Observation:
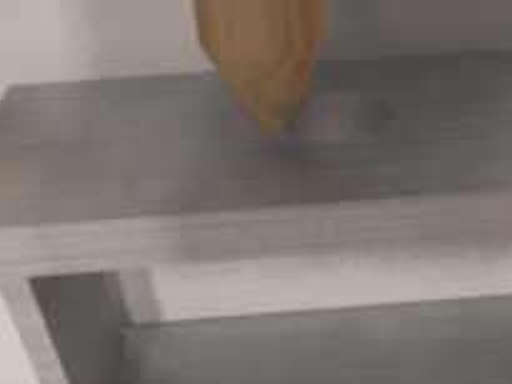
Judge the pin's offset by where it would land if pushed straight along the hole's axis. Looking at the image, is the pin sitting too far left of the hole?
Yes
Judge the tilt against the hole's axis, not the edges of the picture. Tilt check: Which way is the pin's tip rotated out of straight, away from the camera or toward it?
The tip is rotated 5° toward the camera.
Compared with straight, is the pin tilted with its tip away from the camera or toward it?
It's tilted with its tip toward the camera.
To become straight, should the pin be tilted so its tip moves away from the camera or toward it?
It should be tilted so its tip moves away from the camera.
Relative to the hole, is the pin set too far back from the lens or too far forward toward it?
Too far forward toward the lens, 5.0 mm.
